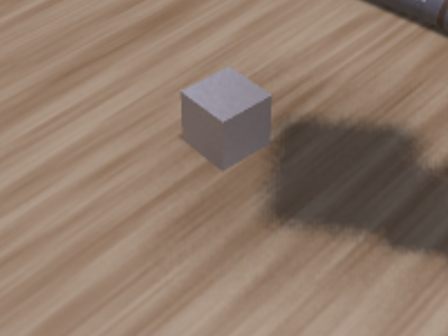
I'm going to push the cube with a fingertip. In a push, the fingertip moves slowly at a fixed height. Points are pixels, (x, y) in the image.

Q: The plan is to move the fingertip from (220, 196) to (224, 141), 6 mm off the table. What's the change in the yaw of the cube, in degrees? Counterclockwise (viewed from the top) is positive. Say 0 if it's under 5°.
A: 0

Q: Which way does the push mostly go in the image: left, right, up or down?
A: up
